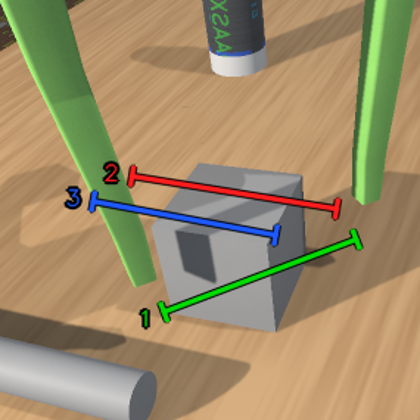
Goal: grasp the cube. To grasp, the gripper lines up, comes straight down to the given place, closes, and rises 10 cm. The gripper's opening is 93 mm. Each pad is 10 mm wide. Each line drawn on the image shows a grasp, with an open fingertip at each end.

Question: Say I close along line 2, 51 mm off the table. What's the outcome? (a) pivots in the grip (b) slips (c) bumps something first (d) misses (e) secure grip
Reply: d
